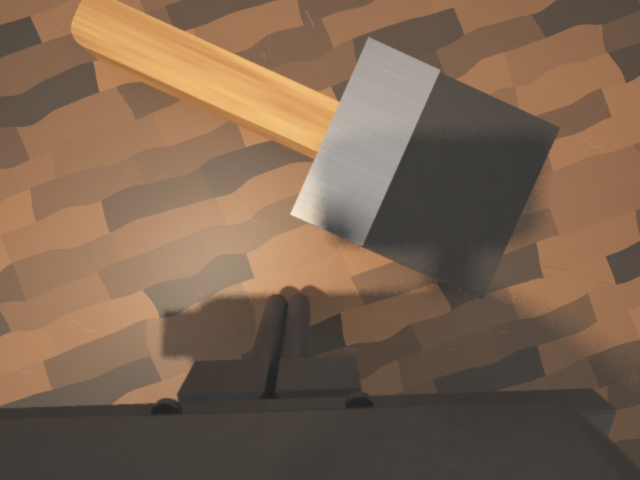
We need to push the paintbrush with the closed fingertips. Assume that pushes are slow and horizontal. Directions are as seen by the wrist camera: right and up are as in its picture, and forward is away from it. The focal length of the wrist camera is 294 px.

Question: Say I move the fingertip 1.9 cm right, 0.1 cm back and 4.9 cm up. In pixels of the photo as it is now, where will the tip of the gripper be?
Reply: [341, 173]

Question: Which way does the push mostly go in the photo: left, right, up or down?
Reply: up

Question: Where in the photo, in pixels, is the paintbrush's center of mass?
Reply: [352, 144]

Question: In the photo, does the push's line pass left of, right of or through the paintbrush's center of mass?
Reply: Through it

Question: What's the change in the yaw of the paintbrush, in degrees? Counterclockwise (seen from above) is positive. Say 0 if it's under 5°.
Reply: 0

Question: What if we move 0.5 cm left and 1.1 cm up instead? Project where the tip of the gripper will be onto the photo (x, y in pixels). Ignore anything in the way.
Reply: [275, 282]

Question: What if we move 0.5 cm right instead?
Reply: [303, 312]

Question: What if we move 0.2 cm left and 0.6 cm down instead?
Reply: [282, 328]

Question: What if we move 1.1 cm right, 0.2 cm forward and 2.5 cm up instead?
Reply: [319, 241]
